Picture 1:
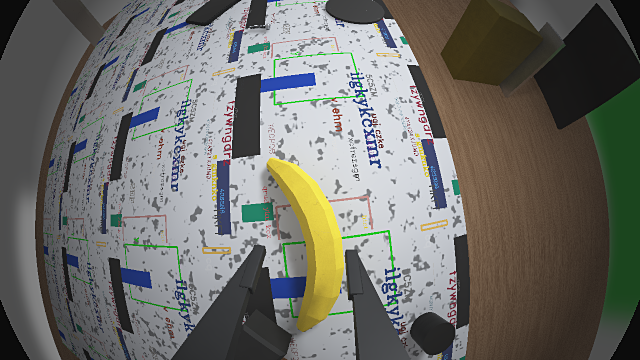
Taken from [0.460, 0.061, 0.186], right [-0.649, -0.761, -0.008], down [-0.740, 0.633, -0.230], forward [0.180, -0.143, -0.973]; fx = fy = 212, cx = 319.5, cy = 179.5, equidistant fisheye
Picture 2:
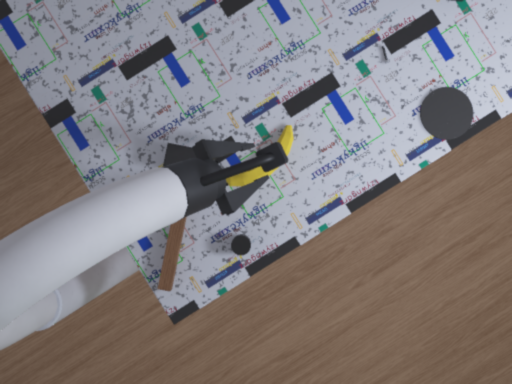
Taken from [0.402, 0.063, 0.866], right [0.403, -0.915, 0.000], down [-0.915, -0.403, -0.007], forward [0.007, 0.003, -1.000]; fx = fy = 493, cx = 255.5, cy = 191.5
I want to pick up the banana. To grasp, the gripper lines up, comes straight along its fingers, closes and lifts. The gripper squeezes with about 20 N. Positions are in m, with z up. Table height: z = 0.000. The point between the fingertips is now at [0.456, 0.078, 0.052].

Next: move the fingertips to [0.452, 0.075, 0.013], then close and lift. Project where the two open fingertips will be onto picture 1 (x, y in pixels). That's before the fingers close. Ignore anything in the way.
[284, 246] and [346, 248]

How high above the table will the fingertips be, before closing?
0.013 m

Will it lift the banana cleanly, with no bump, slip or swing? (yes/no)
yes

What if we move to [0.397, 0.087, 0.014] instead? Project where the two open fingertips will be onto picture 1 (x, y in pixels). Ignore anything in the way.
[317, 305] and [377, 304]

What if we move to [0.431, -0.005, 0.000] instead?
[371, 204] and [421, 204]
